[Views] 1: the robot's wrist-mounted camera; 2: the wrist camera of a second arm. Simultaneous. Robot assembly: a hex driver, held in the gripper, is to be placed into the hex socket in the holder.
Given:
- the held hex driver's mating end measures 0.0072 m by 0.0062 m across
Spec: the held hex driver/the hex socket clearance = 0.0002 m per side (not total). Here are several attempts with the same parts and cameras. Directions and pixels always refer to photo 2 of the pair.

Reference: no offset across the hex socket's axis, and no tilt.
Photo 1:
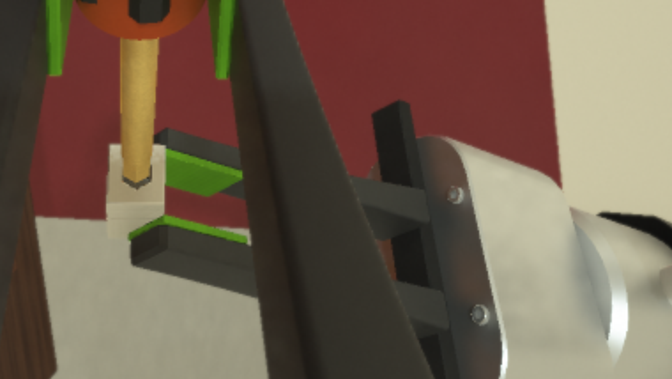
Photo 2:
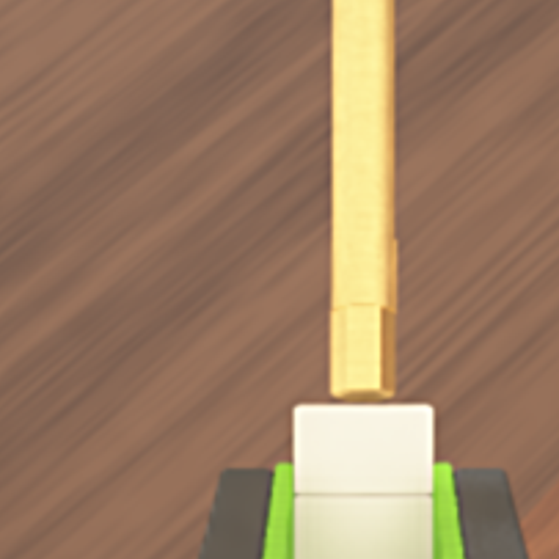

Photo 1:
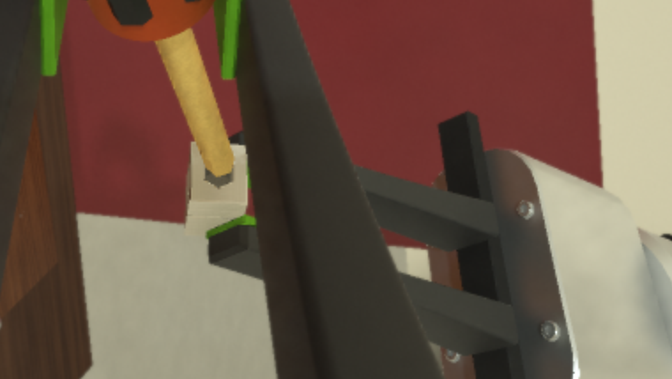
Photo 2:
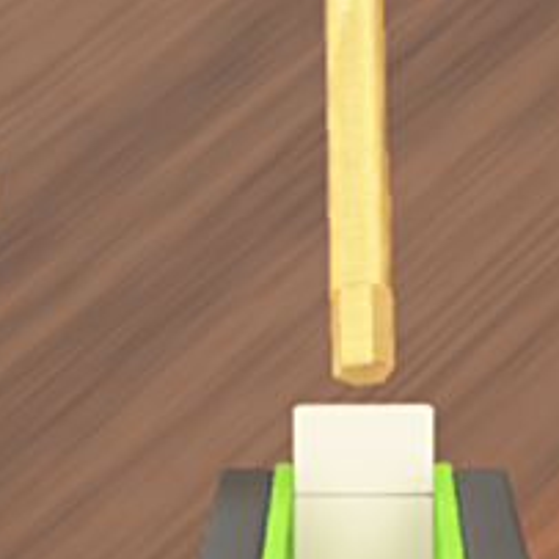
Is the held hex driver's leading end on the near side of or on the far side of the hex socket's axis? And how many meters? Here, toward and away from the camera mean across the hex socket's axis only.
0.0000 m
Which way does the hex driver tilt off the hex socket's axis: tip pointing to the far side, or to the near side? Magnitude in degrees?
Near side, 13°
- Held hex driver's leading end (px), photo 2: [363, 374]

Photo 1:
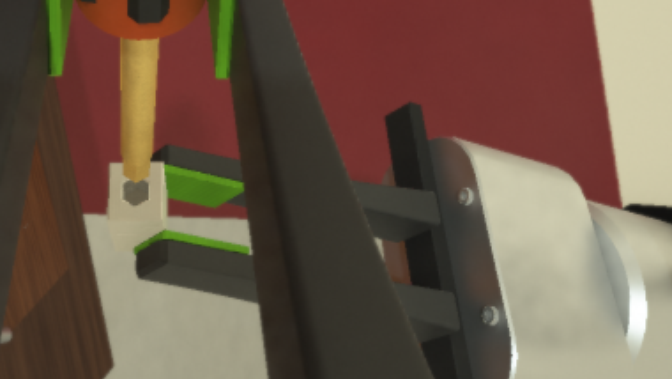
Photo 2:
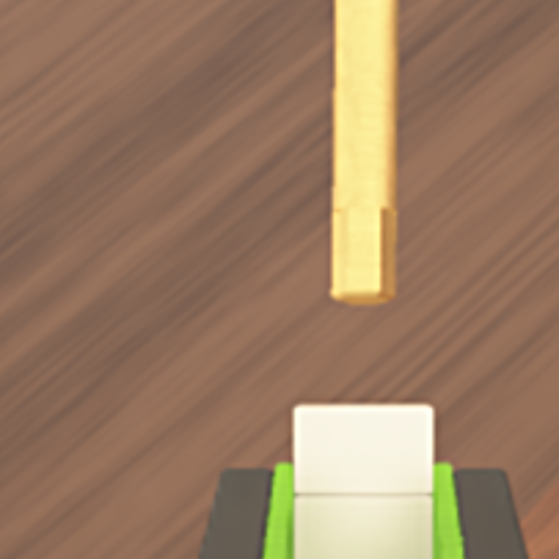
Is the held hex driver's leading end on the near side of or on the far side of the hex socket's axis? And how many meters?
Near side, 0.0013 m
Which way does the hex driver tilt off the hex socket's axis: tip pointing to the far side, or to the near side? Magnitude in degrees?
Far side, 5°
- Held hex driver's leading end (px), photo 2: [363, 299]

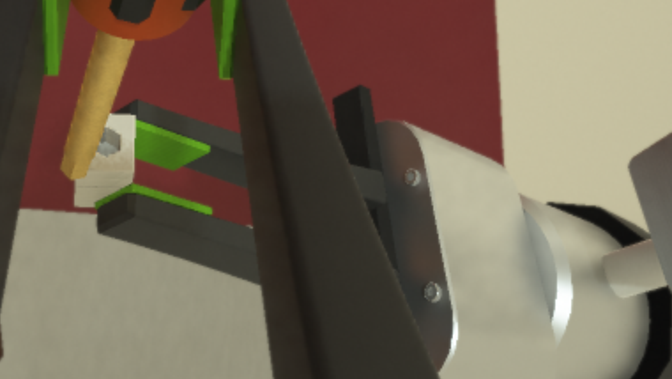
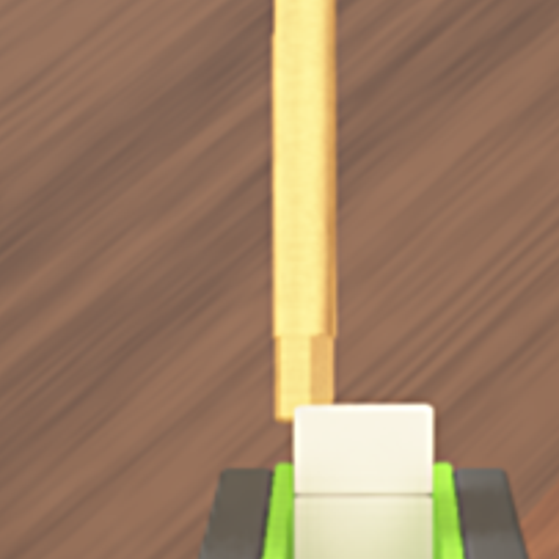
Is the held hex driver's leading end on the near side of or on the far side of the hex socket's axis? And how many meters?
Far side, 0.0073 m
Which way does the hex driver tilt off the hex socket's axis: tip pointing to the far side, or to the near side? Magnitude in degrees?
Far side, 6°
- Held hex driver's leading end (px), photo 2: [303, 421]

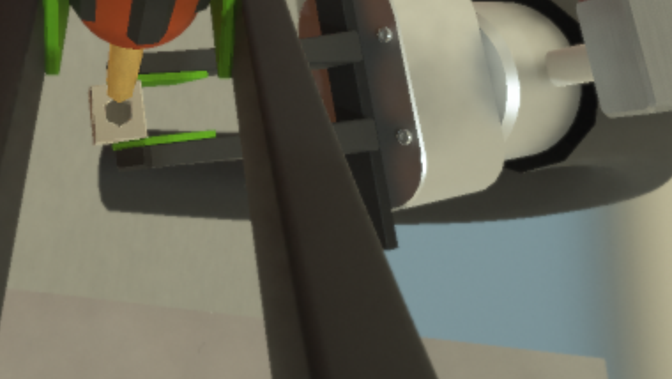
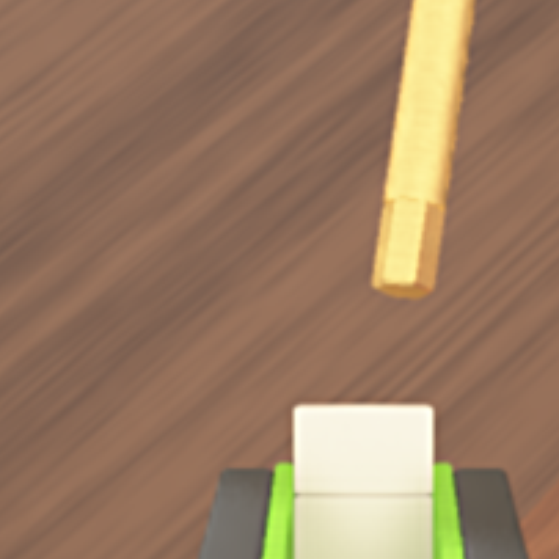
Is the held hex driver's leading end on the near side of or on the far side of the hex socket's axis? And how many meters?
0.0000 m
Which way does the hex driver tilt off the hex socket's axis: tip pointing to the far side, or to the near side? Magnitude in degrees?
0°
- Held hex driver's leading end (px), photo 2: [402, 291]

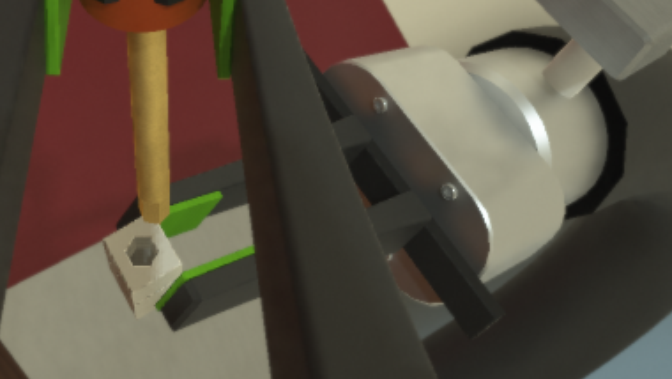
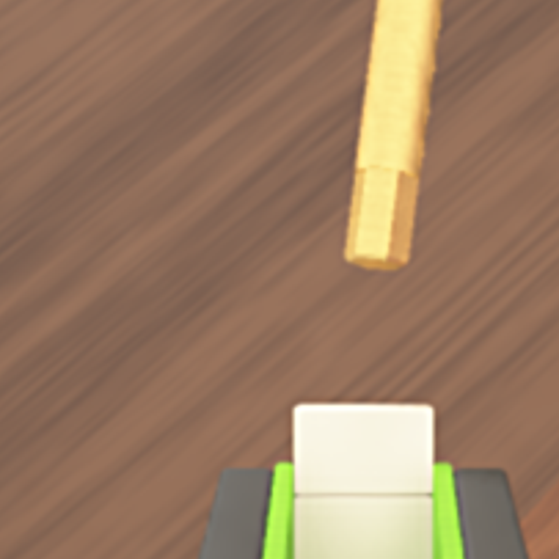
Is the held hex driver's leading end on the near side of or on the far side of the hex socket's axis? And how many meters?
Near side, 0.0051 m
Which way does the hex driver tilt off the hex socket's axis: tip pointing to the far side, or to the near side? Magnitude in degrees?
Far side, 5°
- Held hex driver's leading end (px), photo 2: [375, 263]
